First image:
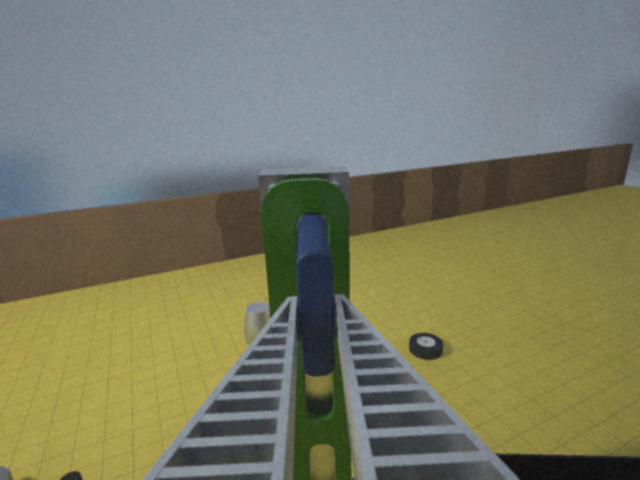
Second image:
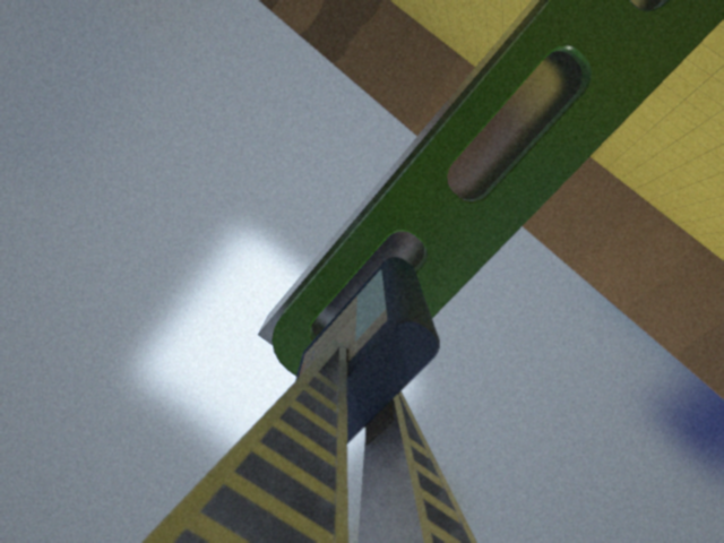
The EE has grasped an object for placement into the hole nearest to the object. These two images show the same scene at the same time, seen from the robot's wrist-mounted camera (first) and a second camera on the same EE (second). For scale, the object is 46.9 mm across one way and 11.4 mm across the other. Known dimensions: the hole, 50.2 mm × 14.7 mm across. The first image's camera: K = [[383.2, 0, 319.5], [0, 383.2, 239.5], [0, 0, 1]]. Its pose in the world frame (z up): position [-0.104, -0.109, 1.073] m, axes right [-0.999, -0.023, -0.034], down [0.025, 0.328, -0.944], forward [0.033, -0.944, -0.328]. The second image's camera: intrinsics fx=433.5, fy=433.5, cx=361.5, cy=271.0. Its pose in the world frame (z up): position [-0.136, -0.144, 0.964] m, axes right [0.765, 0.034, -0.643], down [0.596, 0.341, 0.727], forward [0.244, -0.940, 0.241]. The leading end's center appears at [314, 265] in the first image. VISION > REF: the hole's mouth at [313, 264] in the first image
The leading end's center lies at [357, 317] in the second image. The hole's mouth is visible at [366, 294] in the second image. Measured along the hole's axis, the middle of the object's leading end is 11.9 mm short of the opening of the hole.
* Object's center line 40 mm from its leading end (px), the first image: [316, 311]
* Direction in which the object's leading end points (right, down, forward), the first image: [-0.03, -0.33, 0.94]
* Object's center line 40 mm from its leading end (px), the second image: [354, 391]
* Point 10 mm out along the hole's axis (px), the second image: [366, 306]
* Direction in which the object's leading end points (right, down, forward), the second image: [0.01, -0.31, 0.95]
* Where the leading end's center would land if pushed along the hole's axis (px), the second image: [357, 303]
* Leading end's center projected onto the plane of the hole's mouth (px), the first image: [314, 256]

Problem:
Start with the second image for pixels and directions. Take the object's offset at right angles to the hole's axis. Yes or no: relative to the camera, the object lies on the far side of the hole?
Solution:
Yes

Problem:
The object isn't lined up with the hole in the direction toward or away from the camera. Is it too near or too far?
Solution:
Too far

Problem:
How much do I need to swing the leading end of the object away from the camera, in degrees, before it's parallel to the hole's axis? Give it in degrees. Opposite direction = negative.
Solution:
0
